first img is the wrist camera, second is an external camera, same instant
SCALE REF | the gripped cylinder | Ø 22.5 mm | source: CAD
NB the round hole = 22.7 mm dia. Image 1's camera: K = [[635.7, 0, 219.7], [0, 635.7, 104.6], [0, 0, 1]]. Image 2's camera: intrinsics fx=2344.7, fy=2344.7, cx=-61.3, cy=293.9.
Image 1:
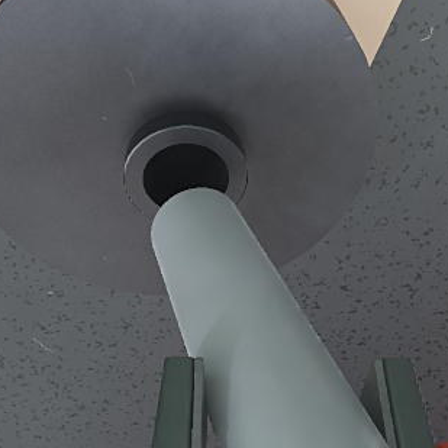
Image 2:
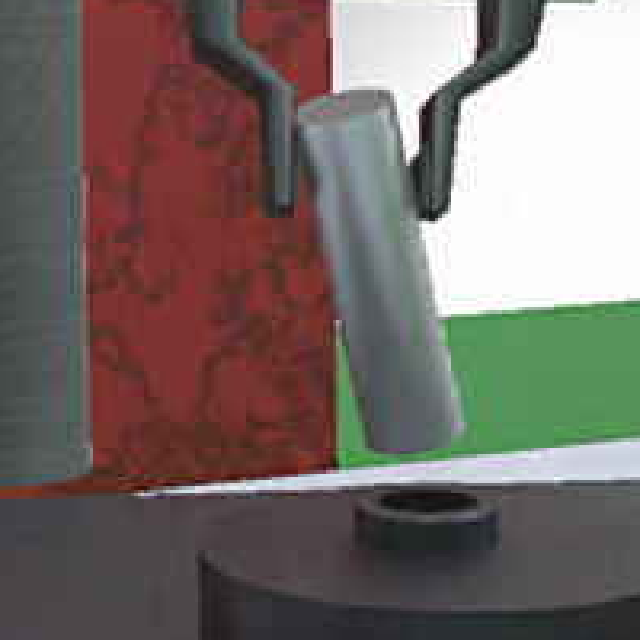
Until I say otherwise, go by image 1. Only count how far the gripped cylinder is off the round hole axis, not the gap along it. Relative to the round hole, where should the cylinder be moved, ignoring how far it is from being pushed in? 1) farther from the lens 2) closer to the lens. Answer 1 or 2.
2

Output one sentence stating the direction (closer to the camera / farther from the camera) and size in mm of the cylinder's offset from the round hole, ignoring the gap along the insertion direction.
The cylinder is 4.4 mm farther from the camera.

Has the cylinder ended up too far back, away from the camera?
Yes

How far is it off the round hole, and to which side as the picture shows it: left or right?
2.2 mm to the right

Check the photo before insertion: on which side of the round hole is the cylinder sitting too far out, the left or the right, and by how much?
The right, 2.2 mm

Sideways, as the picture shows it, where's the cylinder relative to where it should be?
Too far right

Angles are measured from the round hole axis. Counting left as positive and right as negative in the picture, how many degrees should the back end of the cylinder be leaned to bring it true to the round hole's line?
12°

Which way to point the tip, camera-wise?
Toward the camera.

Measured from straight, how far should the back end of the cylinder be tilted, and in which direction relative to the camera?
12°, away from the camera
